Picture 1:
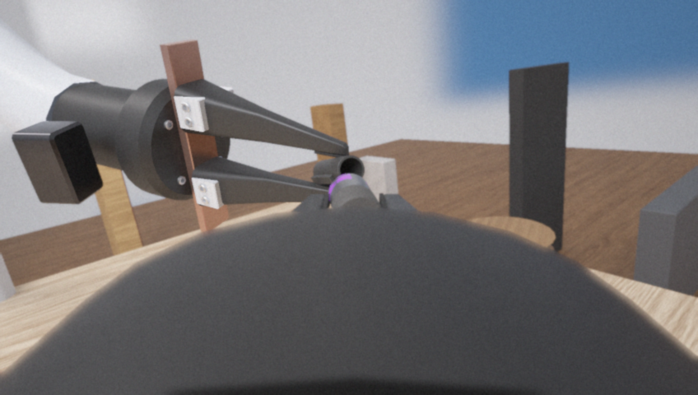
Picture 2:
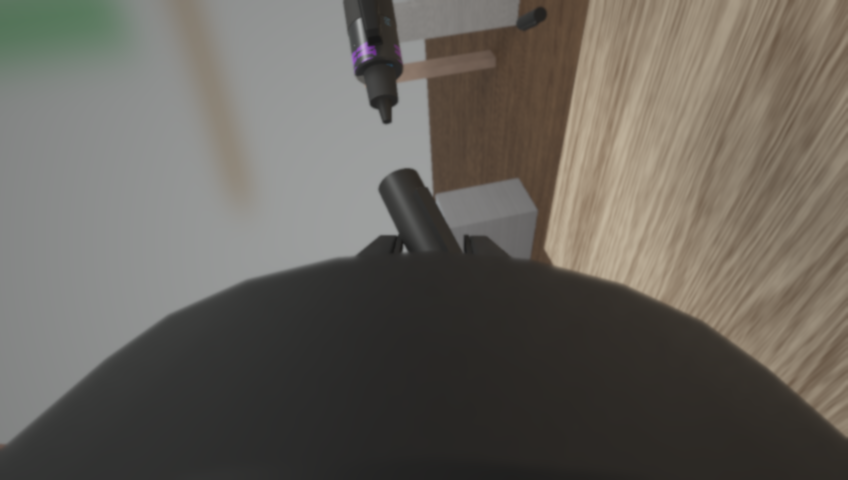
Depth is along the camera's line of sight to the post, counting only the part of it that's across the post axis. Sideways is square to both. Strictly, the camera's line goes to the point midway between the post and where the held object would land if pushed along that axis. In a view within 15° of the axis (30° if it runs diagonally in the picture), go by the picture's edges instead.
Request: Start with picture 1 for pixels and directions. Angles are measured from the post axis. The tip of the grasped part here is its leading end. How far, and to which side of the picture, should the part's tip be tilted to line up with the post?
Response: 18° to the left
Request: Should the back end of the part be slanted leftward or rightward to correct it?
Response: It should be slanted rightward.
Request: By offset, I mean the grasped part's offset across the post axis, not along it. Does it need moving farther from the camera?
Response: No.
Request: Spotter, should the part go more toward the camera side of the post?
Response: Yes
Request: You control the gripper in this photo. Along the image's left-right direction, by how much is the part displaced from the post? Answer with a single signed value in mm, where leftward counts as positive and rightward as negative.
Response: -5 mm
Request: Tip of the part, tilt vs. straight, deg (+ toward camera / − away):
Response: 10°
